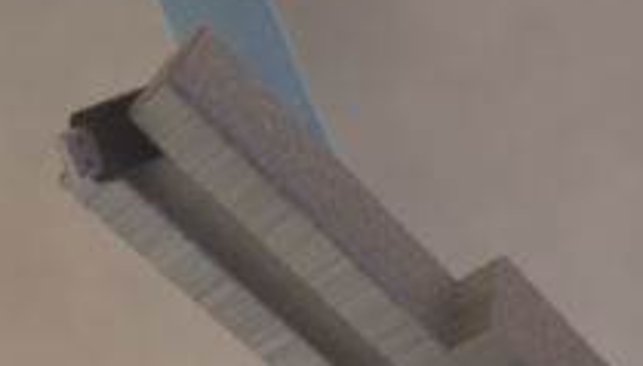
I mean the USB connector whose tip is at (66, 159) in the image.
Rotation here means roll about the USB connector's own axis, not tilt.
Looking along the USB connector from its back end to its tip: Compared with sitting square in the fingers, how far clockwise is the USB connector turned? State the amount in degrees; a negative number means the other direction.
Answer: -21
